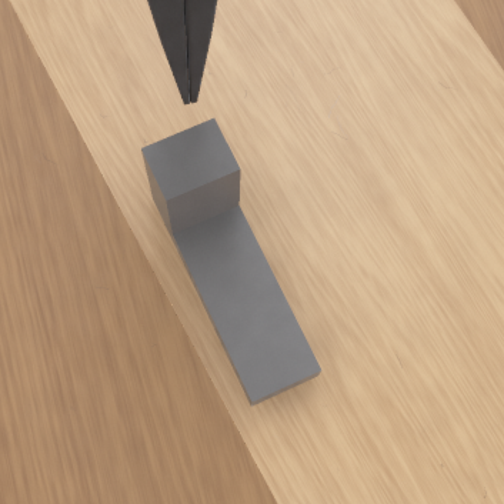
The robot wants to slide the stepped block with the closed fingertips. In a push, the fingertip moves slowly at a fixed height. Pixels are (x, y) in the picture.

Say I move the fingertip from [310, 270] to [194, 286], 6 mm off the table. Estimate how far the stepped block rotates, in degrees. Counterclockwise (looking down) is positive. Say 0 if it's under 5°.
-43
